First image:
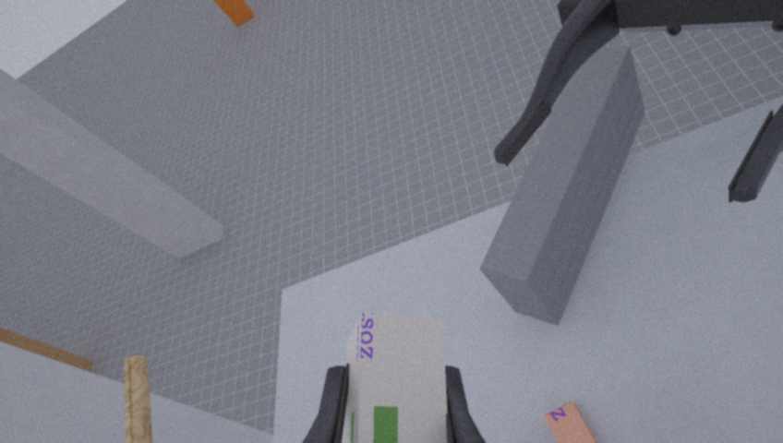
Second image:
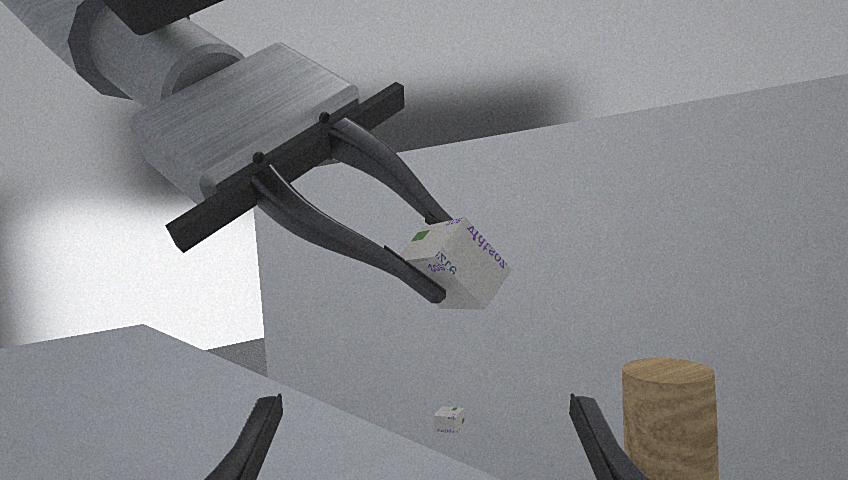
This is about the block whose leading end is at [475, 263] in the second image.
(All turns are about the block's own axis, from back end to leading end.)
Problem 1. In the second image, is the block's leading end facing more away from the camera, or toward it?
toward
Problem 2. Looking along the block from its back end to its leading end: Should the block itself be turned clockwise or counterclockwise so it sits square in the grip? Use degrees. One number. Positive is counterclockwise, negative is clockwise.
11
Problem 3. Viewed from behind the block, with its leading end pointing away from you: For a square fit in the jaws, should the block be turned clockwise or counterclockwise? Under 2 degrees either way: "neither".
counterclockwise
